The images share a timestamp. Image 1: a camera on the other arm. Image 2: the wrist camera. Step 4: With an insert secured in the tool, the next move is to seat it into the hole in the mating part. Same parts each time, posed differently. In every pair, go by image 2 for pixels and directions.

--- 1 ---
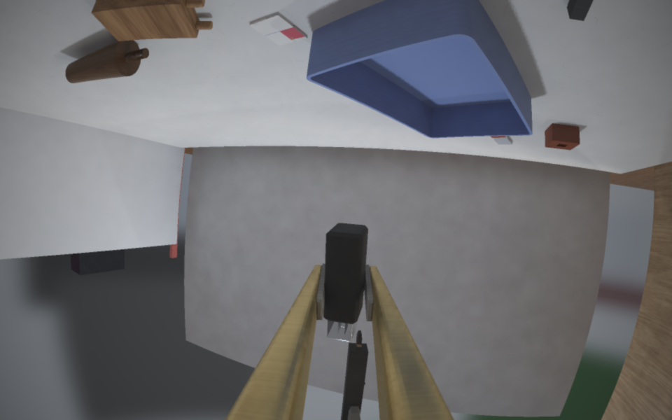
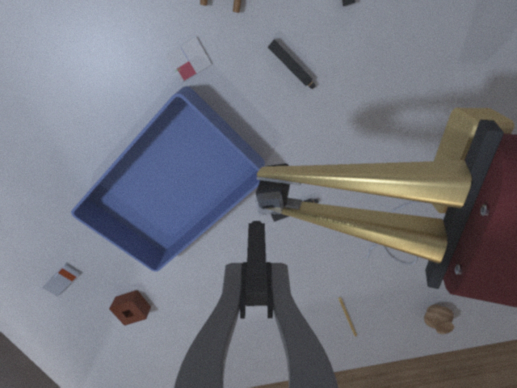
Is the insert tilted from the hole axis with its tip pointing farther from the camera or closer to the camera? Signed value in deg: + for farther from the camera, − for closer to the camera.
4.1
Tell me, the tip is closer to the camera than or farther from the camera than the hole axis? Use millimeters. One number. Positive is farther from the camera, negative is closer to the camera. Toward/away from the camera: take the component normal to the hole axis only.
8.2
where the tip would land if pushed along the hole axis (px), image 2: (257, 217)
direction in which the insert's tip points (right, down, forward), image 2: [-0.01, -0.51, 0.86]

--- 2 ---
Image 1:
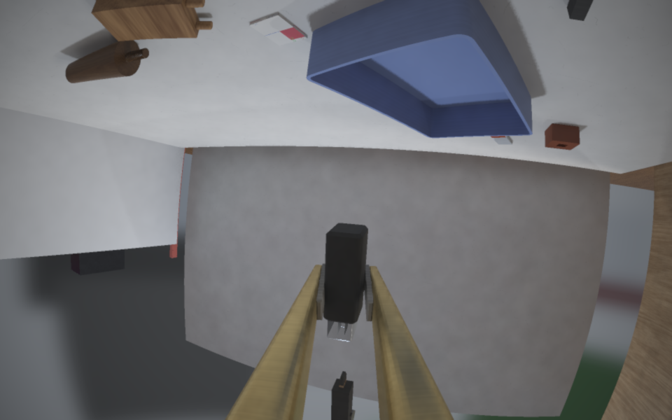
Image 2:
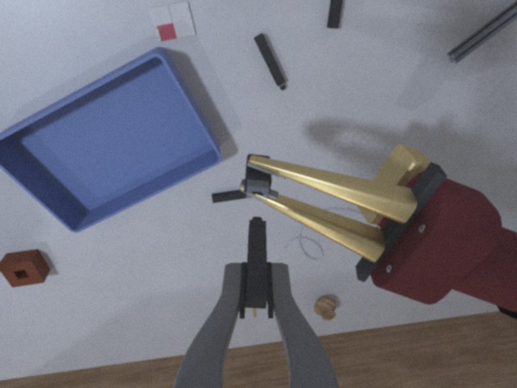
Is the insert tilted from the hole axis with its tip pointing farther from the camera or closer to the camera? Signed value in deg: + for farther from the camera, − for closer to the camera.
-1.8
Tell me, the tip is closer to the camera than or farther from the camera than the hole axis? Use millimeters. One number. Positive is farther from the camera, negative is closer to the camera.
1.3
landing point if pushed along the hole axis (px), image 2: (257, 195)
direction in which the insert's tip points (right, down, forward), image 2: [0.00, -0.58, 0.82]

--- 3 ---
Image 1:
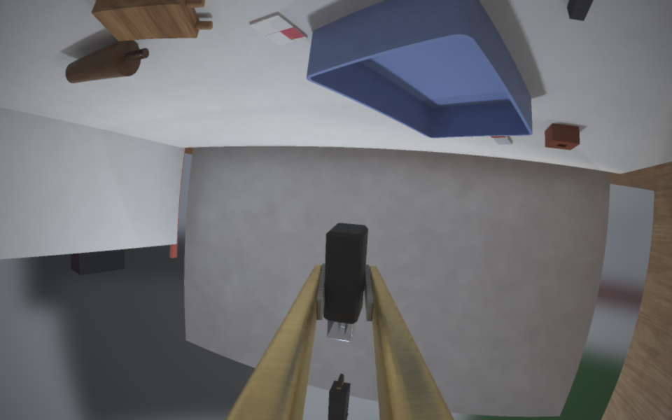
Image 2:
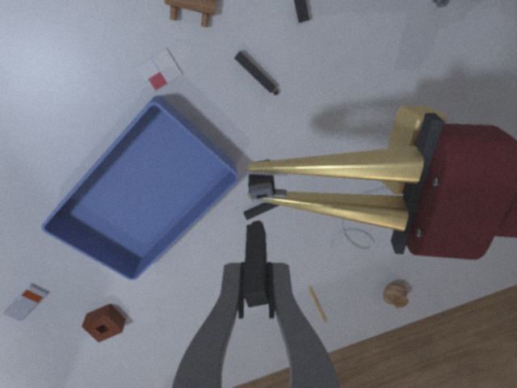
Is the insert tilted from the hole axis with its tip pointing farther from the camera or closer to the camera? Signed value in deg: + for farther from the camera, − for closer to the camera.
0.0
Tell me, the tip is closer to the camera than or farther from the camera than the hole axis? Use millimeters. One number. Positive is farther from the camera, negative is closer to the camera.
0.5
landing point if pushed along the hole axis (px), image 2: (256, 197)
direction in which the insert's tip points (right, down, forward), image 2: [-0.01, -0.51, 0.86]
